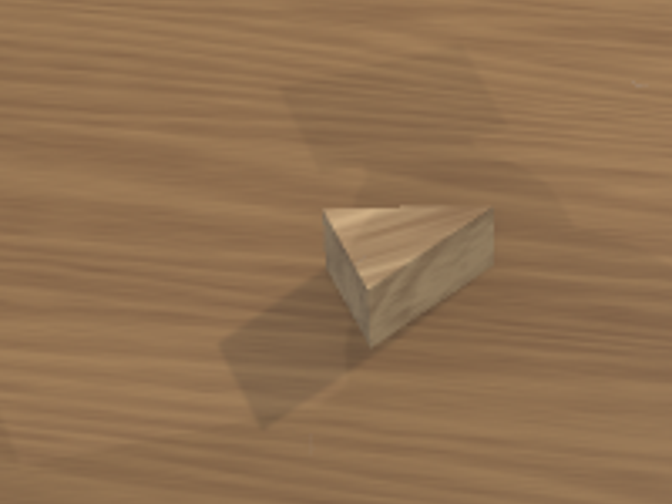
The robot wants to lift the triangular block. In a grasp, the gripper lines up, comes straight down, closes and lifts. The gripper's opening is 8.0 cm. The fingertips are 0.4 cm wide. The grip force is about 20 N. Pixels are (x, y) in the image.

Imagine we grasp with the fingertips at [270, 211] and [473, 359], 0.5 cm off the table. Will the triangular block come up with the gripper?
Yes
